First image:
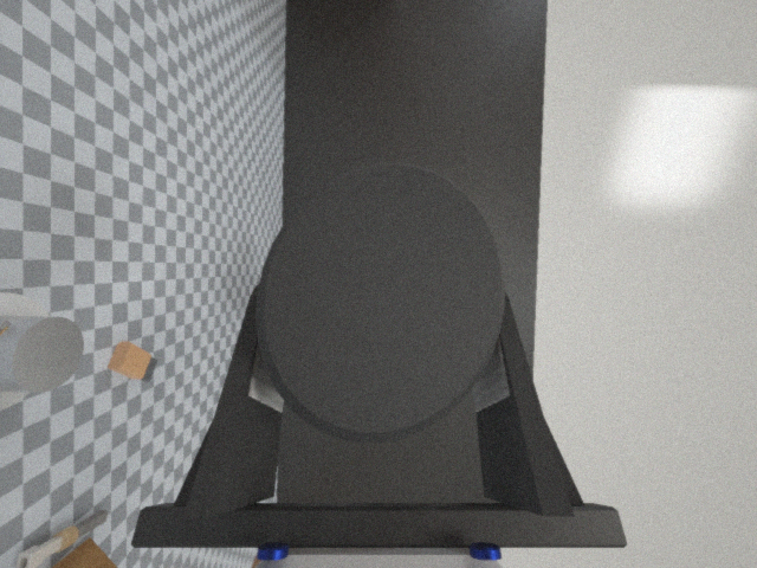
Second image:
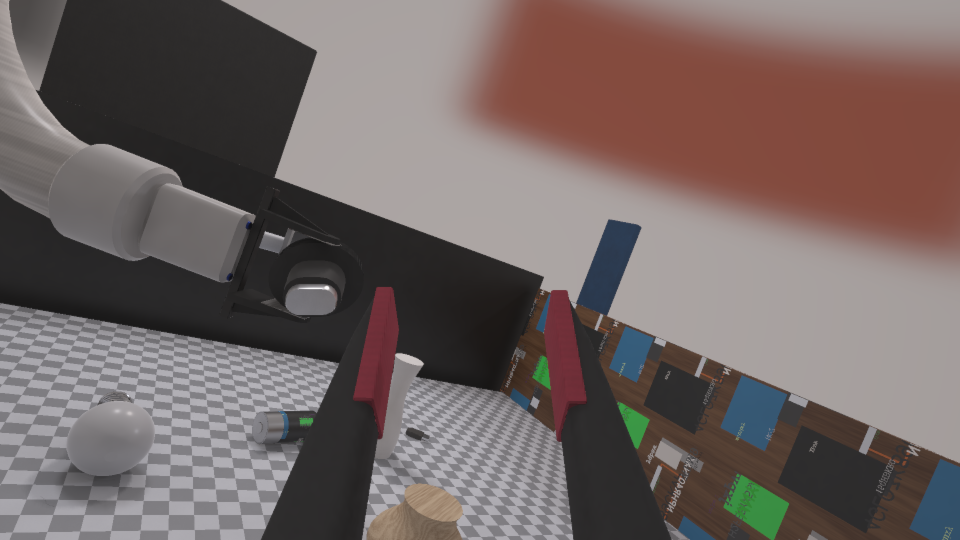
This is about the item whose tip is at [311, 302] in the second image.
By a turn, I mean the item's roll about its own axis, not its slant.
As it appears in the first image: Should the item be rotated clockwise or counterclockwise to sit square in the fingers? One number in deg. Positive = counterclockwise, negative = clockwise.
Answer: 20
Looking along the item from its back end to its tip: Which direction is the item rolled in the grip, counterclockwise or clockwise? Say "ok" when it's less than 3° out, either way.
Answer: clockwise
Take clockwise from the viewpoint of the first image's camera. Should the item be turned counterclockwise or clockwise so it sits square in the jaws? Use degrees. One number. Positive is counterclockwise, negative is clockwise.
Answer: 20
